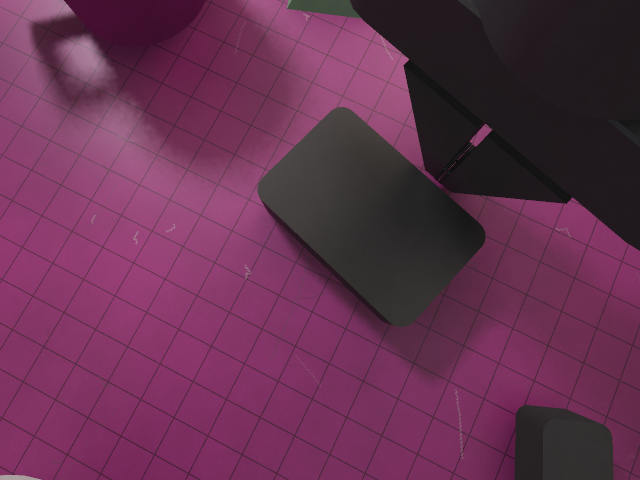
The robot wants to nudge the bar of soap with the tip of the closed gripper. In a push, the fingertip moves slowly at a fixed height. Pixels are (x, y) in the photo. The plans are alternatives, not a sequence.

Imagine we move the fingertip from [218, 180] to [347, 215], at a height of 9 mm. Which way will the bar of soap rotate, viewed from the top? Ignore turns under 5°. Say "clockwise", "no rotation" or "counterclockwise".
no rotation

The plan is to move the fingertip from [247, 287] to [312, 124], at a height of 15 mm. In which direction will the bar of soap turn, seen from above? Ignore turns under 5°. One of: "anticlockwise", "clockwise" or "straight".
clockwise

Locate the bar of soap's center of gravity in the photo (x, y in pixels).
[366, 218]
